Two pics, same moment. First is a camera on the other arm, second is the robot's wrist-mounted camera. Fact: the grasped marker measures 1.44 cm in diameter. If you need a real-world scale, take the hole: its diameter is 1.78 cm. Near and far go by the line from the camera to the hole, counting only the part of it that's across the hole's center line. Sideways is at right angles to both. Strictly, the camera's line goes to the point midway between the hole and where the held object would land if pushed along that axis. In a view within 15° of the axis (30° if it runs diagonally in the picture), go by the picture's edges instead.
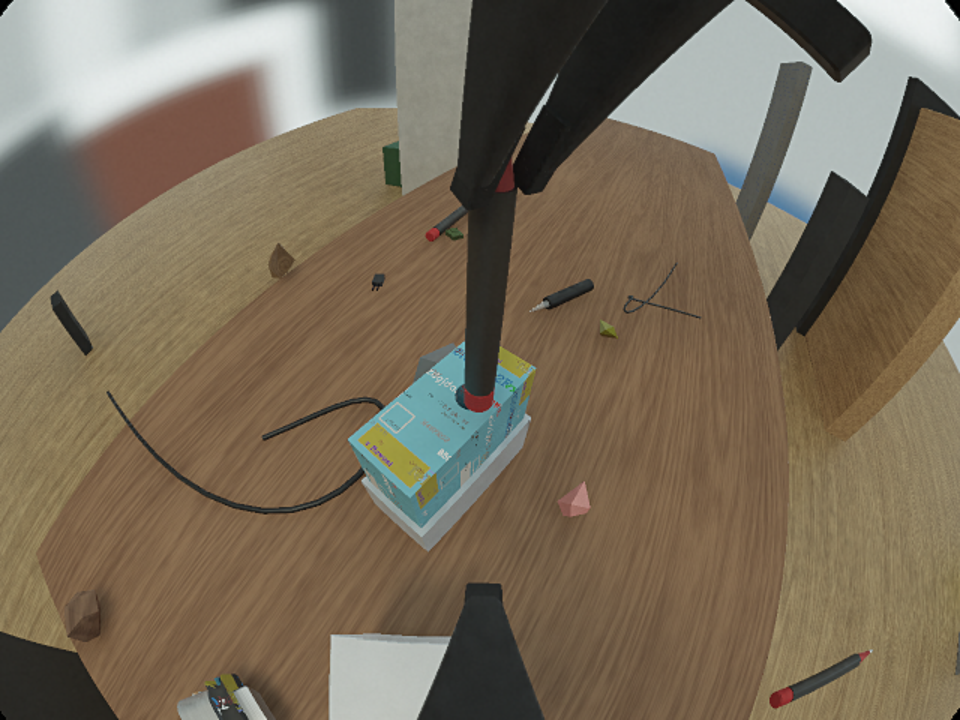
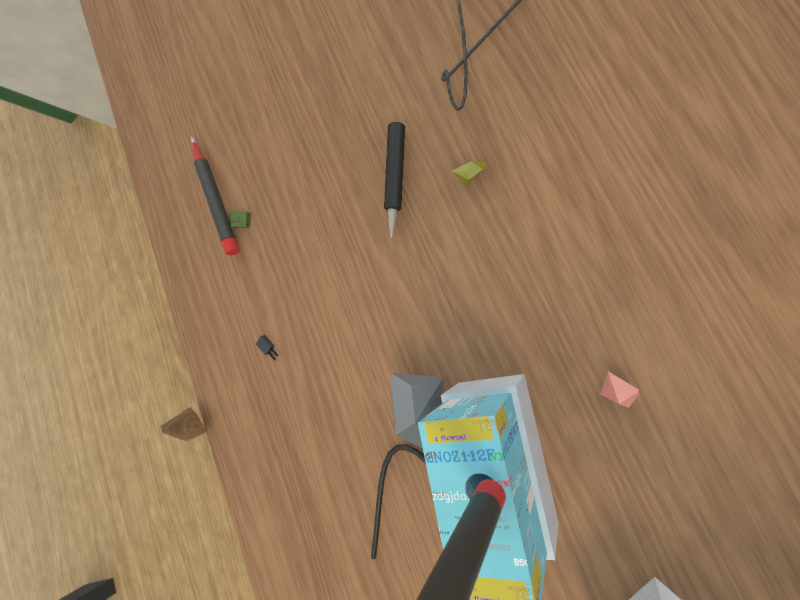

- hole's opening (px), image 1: (472, 395)
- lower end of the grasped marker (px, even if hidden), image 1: (478, 401)
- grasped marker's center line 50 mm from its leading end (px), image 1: (483, 329)
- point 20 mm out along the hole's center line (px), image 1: (473, 370)
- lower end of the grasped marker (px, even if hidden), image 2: (491, 492)
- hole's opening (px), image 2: (482, 491)
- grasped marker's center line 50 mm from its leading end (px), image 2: (464, 553)
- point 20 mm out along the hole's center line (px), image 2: (472, 511)
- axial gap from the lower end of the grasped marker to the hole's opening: 0.1 mm
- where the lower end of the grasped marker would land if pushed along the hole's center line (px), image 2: (491, 492)
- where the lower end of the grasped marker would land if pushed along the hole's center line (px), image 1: (478, 401)
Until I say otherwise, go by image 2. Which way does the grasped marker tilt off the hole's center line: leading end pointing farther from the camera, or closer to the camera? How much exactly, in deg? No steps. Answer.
0°
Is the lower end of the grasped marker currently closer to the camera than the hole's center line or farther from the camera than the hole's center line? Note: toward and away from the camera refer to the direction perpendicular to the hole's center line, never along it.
closer
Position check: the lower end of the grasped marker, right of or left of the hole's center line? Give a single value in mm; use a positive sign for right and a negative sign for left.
4.2
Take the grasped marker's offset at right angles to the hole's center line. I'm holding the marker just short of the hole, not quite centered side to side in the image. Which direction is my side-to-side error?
Rightward.
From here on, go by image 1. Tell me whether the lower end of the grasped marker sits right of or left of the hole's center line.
right
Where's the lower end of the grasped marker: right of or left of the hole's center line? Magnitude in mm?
right, 3.2 mm
